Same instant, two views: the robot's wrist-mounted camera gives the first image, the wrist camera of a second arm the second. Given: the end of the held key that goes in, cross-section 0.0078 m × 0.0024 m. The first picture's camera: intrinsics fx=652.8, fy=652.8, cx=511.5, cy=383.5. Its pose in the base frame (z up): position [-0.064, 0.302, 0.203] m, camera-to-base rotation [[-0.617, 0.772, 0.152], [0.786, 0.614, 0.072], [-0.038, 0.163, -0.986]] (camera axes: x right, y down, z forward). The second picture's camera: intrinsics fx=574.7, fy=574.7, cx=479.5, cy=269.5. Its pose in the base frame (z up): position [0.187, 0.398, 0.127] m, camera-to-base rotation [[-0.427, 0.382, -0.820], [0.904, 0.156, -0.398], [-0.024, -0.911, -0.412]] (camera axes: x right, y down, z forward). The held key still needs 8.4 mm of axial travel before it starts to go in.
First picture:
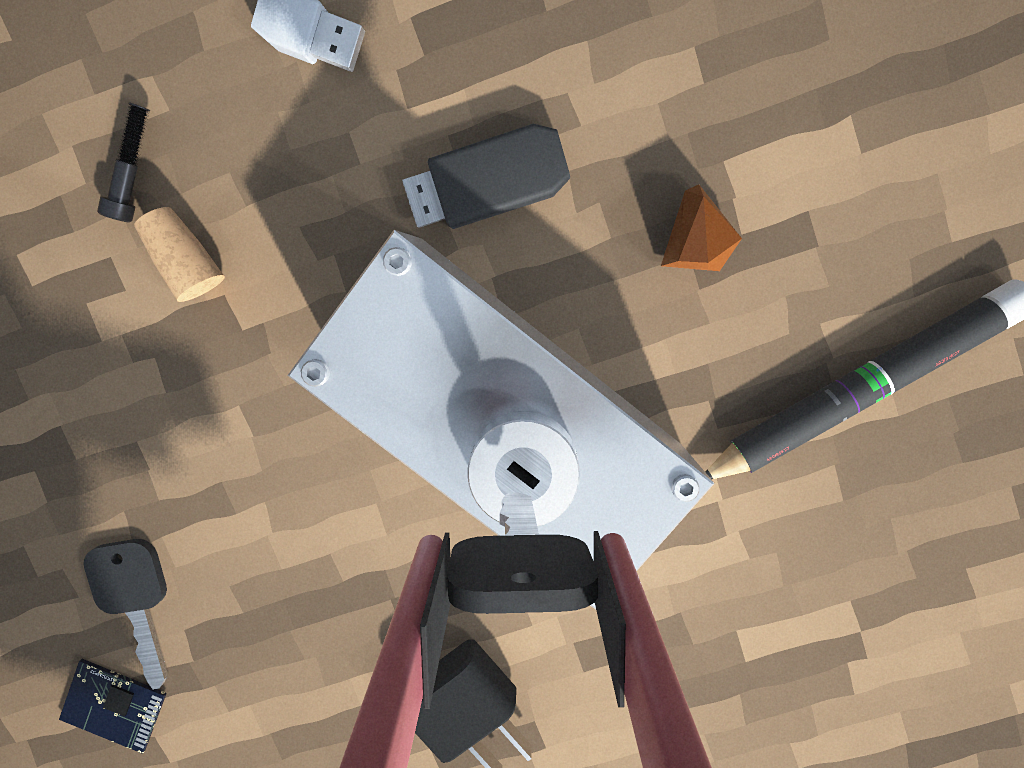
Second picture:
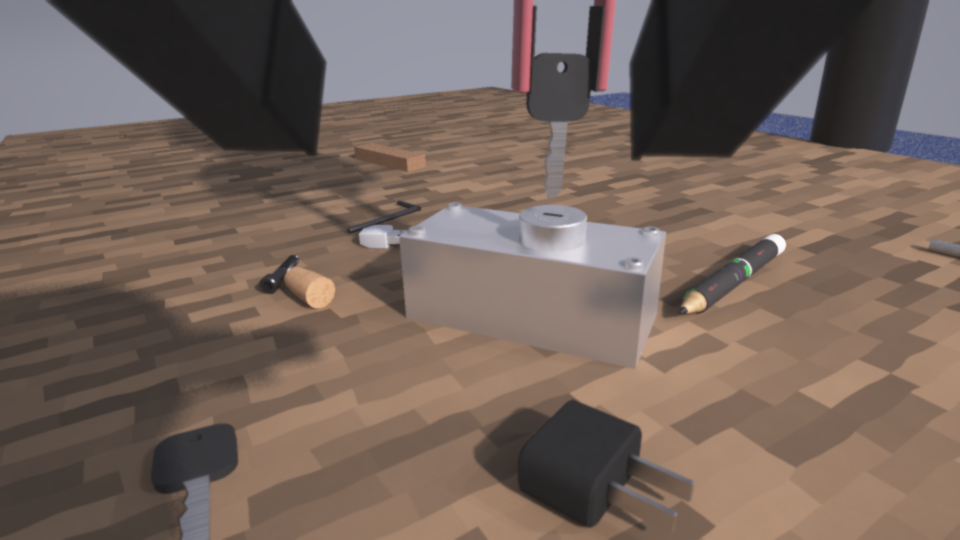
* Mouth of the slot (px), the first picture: (523, 475)
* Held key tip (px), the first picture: (513, 497)
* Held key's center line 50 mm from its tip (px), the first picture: (524, 592)
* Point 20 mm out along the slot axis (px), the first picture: (521, 503)
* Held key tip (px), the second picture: (550, 197)
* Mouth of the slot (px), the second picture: (552, 214)
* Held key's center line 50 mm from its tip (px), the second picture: (561, 62)
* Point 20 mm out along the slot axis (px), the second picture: (554, 166)
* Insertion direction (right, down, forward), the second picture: [0.02, 0.91, 0.41]
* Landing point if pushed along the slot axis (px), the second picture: (550, 217)
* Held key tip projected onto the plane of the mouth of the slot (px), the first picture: (514, 486)
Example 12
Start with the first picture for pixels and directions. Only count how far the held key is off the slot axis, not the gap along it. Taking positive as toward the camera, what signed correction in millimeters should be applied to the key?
+2.9 mm
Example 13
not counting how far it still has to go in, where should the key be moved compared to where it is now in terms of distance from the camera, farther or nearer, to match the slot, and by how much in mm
nearer, 2.9 mm
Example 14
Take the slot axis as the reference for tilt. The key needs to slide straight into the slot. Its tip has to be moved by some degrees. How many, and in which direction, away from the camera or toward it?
3 degrees, toward the camera.
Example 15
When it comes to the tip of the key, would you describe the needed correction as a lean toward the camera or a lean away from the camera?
Toward
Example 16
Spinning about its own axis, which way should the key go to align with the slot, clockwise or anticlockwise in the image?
It should go clockwise.
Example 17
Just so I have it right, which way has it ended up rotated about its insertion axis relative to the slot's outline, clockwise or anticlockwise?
Anticlockwise
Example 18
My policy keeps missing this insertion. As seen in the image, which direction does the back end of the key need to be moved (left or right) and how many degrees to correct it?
Left, 4 degrees
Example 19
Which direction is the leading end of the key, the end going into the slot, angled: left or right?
left
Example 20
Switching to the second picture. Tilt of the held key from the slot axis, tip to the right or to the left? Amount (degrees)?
Left, 3 degrees
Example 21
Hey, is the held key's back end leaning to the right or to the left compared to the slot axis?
Right
